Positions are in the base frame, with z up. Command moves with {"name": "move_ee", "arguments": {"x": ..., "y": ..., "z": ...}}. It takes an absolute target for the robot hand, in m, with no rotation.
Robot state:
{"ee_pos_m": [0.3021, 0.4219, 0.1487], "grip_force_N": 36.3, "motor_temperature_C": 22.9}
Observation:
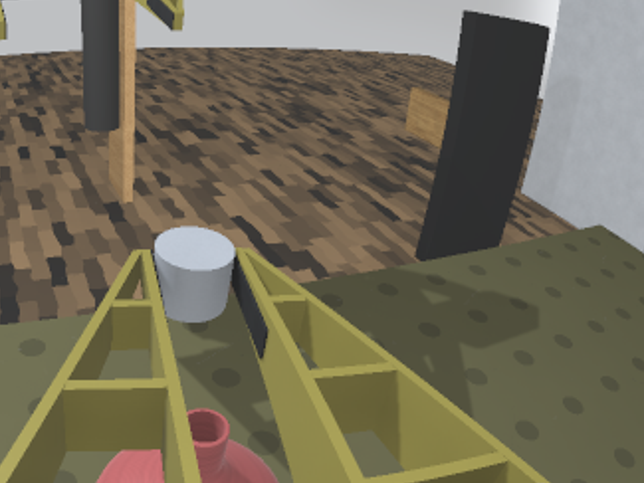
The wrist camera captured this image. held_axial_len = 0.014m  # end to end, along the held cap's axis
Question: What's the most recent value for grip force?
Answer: 36.3 N
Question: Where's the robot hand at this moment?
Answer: [0.3021, 0.4219, 0.1487]
